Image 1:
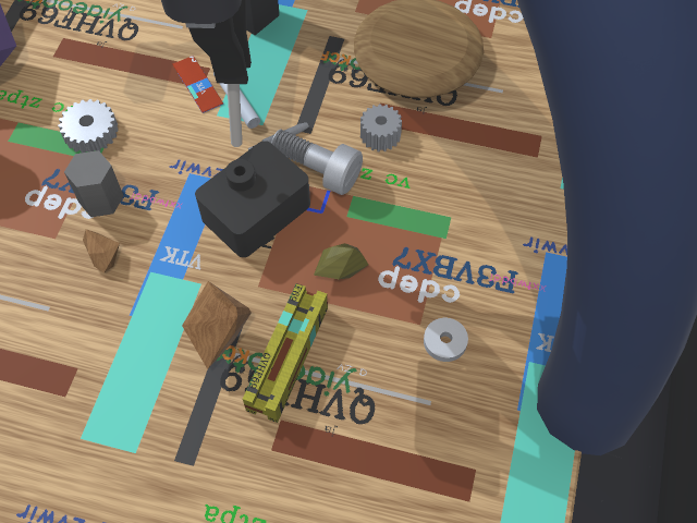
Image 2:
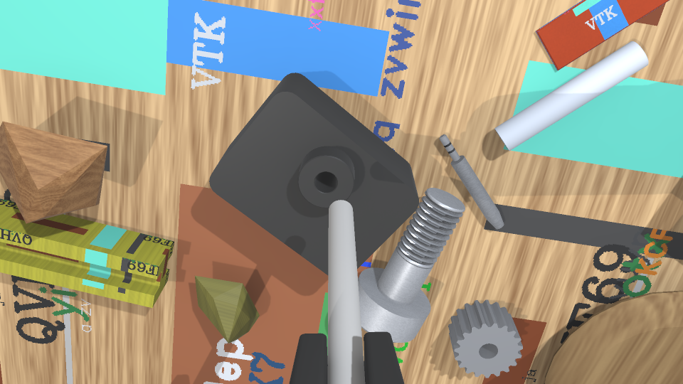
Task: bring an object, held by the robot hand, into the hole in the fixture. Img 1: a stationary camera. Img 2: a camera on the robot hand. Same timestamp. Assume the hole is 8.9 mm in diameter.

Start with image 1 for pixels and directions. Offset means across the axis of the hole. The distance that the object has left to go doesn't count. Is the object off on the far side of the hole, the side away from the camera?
Yes
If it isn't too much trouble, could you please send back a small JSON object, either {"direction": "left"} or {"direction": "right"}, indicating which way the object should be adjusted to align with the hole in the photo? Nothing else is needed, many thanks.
{"direction": "left"}
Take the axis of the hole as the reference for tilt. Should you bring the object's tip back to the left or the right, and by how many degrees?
The right, 4.3°
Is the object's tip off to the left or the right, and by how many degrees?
The left, 4.3°
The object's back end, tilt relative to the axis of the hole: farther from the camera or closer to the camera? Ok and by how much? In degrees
Farther, 1.1°
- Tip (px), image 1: (236, 142)
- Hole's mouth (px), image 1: (239, 170)
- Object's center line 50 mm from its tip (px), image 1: (233, 97)
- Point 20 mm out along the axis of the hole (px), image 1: (236, 155)
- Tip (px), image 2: (340, 210)
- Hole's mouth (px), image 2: (325, 182)
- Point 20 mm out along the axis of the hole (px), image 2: (323, 203)
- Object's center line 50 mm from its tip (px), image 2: (343, 300)
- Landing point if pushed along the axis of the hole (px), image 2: (342, 181)
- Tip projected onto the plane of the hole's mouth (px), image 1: (240, 163)
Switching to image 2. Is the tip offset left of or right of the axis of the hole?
Right
